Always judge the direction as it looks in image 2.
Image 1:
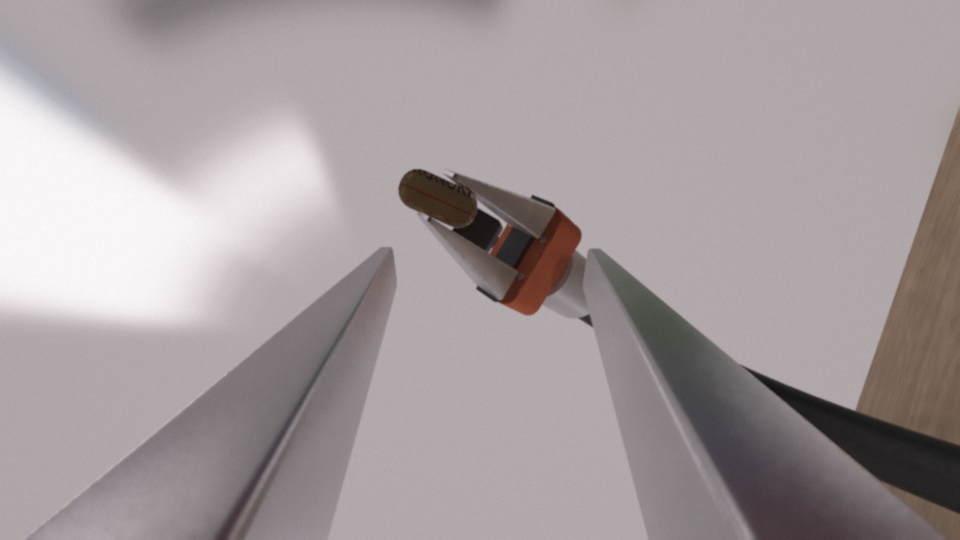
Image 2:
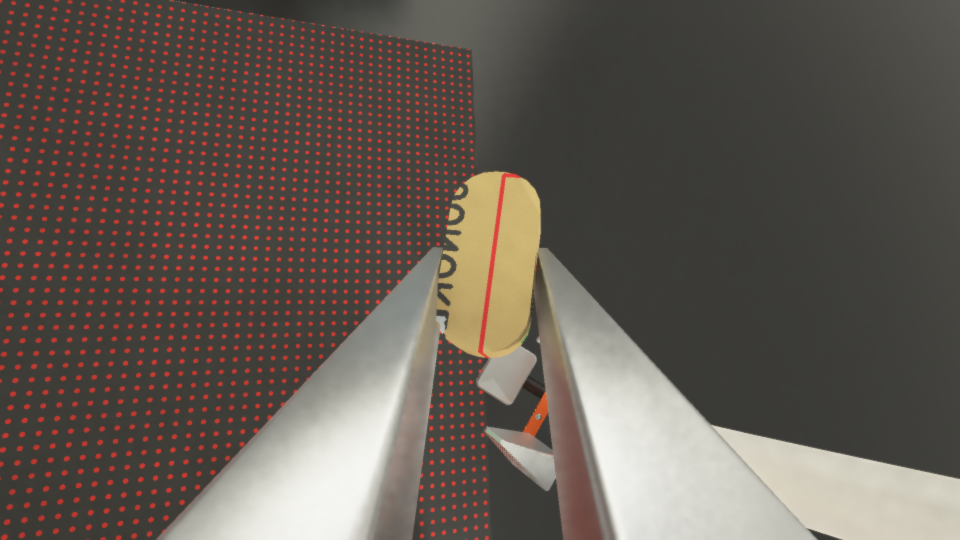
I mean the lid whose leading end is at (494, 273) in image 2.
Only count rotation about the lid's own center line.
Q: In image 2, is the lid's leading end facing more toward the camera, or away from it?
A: away

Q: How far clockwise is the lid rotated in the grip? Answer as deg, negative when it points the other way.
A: 7.0
